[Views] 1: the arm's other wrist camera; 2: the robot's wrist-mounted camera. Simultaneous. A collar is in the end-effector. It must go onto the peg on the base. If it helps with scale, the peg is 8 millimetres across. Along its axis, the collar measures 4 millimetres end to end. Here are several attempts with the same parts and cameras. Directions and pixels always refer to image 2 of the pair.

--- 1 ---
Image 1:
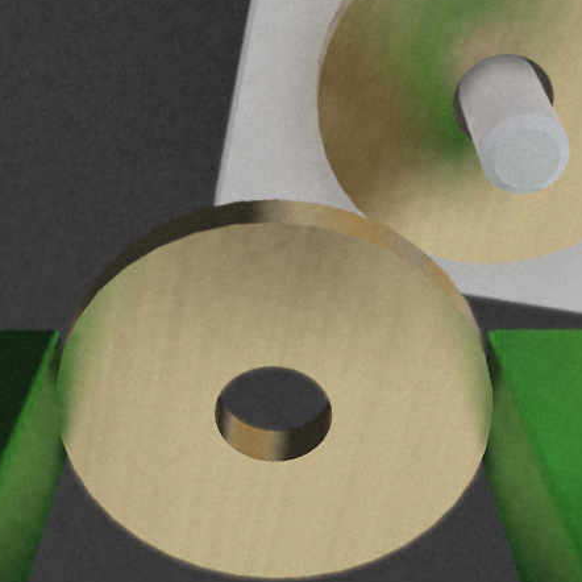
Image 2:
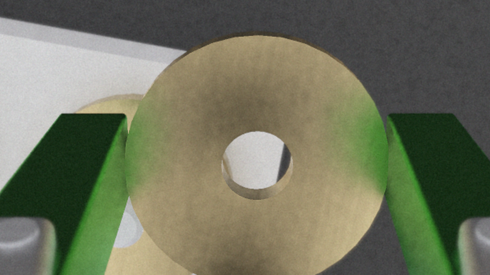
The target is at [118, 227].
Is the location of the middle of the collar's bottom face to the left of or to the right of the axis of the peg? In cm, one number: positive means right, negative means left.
1.8

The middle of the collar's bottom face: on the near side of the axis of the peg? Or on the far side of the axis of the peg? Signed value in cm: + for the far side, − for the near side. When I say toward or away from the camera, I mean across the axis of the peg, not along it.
-2.1

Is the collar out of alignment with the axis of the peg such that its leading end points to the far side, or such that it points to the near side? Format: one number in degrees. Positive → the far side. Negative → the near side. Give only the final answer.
1
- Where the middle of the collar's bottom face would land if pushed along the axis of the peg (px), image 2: [256, 132]

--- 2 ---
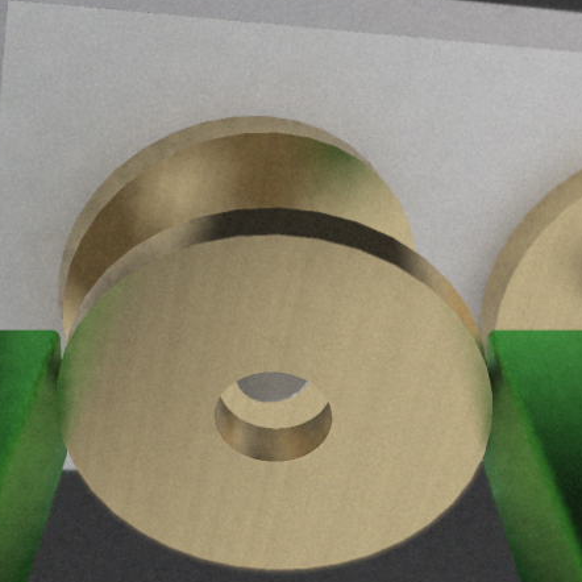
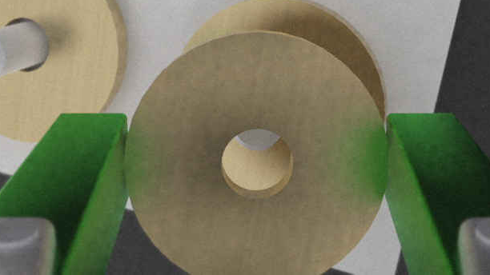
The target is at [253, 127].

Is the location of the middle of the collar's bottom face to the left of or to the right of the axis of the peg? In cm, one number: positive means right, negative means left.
0.2

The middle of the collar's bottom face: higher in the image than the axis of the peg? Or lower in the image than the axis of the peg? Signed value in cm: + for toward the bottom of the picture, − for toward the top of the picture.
0.3

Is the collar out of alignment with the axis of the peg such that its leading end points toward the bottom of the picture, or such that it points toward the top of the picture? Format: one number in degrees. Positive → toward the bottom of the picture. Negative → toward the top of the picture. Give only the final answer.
4
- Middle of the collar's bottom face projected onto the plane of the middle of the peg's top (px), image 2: [265, 146]
